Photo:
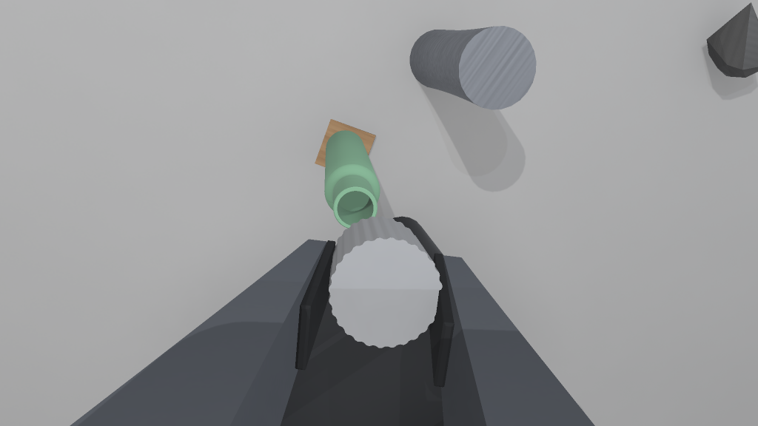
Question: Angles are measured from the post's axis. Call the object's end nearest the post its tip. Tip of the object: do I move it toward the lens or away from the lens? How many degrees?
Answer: Toward the lens, 7°
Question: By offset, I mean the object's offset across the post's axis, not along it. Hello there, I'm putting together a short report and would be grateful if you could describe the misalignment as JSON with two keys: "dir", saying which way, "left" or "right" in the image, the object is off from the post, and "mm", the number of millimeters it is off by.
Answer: {"dir": "right", "mm": 2.5}
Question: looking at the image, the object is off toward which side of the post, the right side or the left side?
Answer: the right side
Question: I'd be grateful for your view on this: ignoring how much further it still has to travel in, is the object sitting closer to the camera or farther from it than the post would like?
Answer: farther
